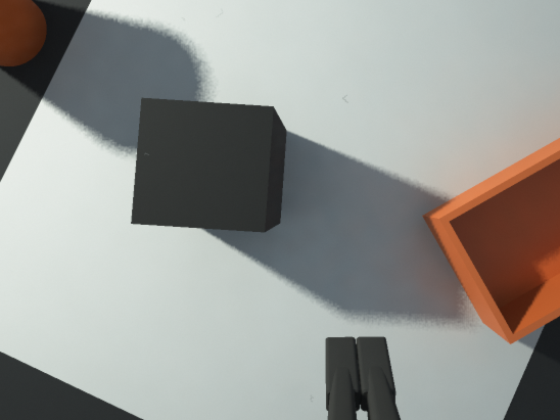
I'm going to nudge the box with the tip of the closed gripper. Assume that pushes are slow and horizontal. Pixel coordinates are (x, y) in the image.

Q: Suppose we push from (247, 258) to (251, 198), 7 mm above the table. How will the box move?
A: It slides, and turns counterclockwise by about 10° (seen from above).
